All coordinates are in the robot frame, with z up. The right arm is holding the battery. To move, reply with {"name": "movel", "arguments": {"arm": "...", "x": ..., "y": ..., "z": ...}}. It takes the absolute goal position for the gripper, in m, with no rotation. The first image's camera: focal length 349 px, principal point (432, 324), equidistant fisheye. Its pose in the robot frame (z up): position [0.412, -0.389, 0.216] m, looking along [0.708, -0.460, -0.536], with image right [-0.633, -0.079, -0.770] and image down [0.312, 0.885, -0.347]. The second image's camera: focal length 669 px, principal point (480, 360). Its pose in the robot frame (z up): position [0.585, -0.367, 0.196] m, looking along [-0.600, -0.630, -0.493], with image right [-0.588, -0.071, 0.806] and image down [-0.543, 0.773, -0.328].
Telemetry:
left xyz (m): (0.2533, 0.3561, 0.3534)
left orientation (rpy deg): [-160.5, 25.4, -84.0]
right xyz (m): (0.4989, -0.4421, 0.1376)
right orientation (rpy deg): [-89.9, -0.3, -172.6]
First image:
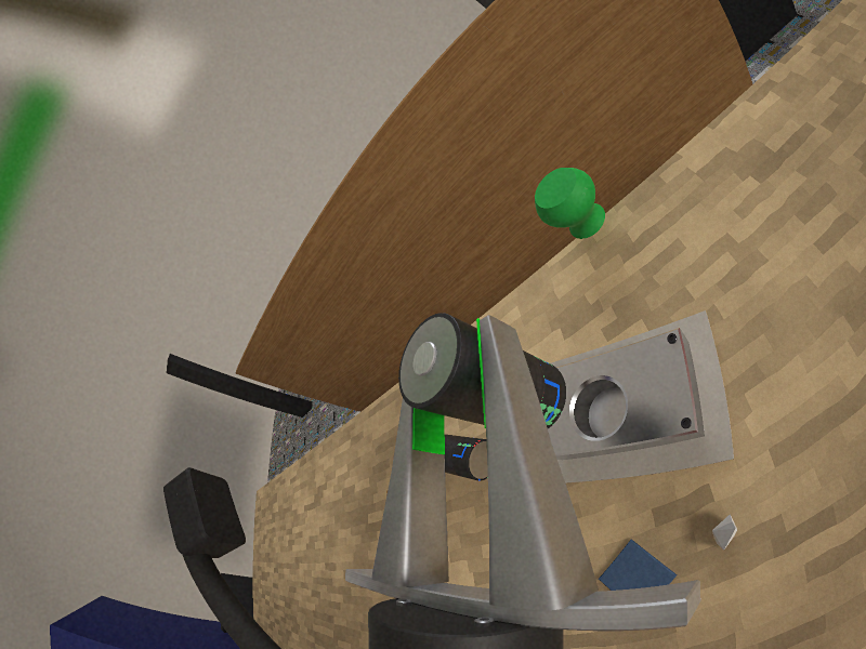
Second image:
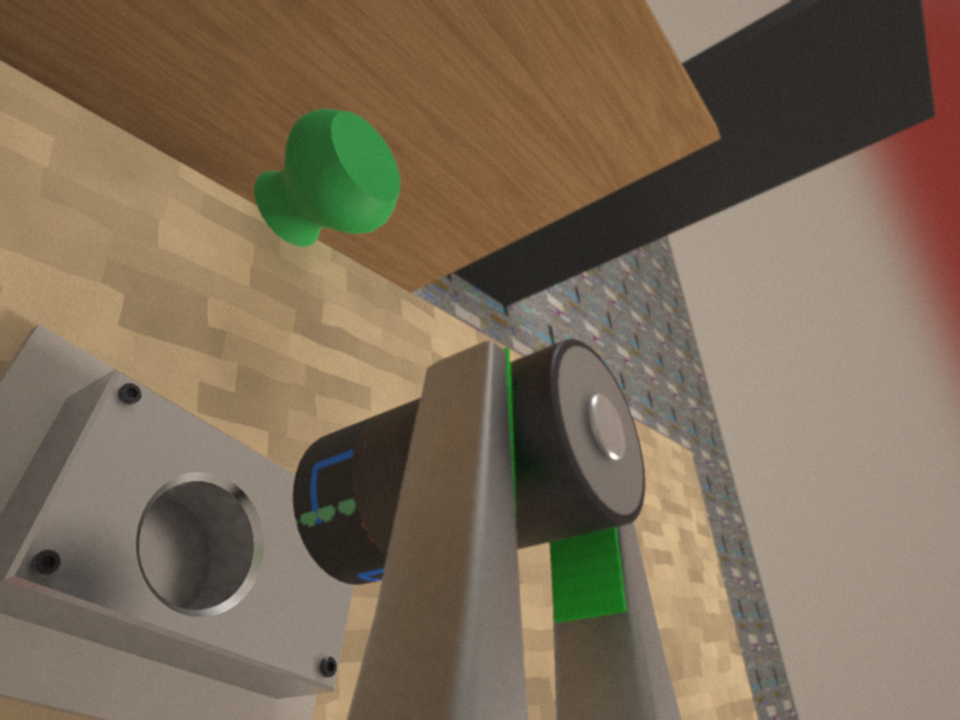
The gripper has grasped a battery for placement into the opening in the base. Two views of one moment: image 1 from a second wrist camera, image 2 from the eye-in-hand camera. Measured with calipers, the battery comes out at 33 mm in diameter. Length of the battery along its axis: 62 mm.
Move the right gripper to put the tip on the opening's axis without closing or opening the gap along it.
{"name": "movel", "arguments": {"arm": "right", "x": 0.4957, "y": -0.4475, "z": 0.1376}}
